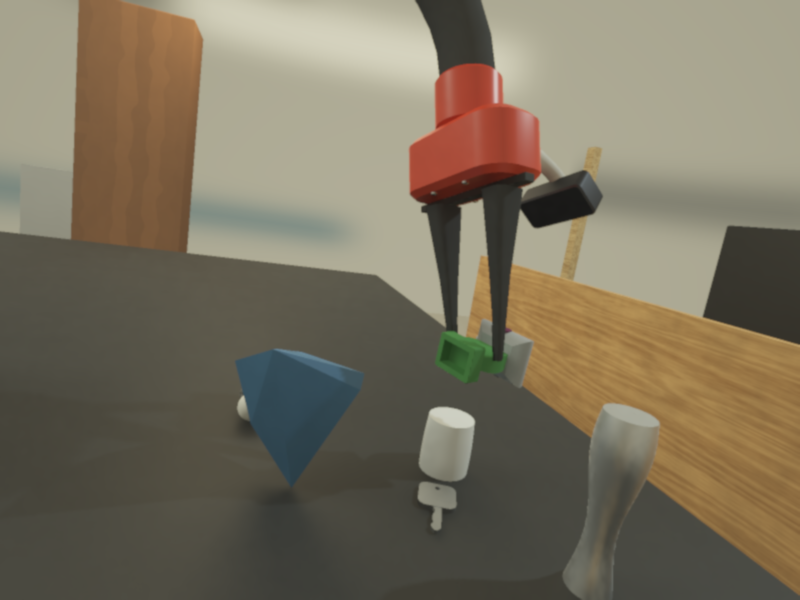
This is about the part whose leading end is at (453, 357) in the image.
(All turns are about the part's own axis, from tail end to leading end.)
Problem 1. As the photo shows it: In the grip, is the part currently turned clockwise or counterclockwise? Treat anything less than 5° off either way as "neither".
Clockwise

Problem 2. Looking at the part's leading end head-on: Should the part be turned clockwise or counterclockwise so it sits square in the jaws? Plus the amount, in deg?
Counterclockwise, 20°

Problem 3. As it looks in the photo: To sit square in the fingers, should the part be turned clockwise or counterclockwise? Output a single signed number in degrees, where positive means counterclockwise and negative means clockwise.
20

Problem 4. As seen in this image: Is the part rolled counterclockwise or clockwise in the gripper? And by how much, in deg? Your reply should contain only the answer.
Clockwise, 20°
